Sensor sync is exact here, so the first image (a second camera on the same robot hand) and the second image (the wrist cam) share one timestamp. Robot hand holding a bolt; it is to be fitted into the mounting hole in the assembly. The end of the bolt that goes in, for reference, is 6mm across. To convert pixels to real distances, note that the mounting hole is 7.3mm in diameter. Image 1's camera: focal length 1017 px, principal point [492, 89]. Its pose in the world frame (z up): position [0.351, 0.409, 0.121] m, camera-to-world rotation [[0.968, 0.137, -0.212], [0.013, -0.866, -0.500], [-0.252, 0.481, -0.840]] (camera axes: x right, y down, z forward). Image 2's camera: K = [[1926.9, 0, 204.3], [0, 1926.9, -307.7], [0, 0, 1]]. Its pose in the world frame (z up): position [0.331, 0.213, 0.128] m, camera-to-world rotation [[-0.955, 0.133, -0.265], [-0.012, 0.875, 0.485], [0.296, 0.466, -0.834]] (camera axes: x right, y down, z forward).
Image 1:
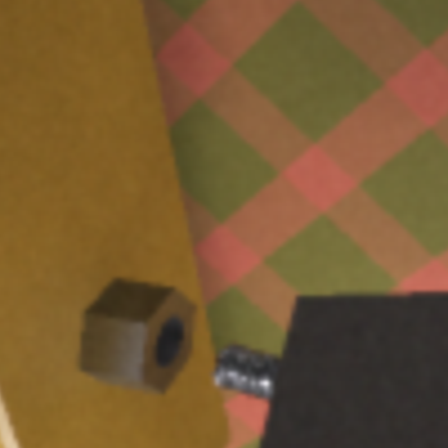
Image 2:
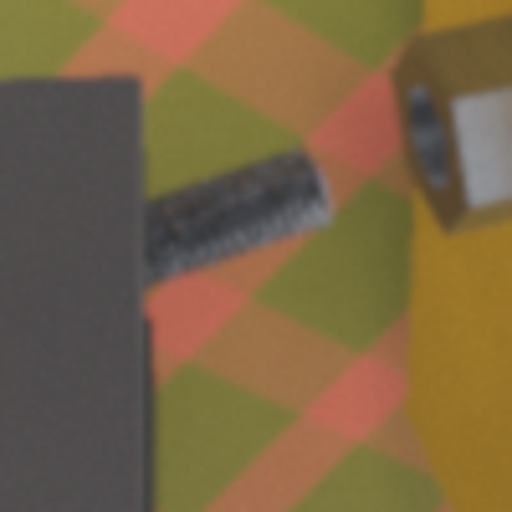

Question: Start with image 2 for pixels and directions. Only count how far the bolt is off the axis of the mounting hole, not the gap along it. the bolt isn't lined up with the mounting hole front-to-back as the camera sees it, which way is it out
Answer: forward, toward the camera
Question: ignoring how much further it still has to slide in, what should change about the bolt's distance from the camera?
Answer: make it farther
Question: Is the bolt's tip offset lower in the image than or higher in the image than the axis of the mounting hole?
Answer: Lower
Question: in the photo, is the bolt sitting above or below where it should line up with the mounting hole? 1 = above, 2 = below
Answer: 2
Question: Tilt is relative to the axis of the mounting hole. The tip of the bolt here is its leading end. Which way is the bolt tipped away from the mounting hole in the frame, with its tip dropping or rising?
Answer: rising
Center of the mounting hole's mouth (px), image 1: [169, 341]
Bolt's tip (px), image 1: [226, 364]
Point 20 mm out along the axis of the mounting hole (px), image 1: [304, 366]
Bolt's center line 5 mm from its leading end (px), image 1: [258, 373]
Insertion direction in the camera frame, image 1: [-0.97, -0.11, 0.23]
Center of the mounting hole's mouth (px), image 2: [428, 136]
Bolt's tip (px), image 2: [313, 185]
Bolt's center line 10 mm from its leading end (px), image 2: [183, 231]
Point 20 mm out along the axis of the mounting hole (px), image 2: [164, 198]
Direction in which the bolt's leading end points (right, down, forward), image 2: [0.91, -0.23, 0.34]
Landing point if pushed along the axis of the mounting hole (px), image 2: [440, 154]
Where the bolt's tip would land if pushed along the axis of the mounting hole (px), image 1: [161, 352]
